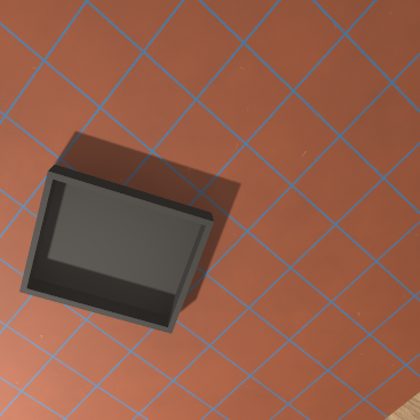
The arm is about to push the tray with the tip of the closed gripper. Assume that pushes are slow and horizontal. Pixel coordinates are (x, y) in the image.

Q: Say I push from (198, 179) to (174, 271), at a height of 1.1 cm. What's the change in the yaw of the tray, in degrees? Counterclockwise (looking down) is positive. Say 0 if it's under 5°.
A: -34
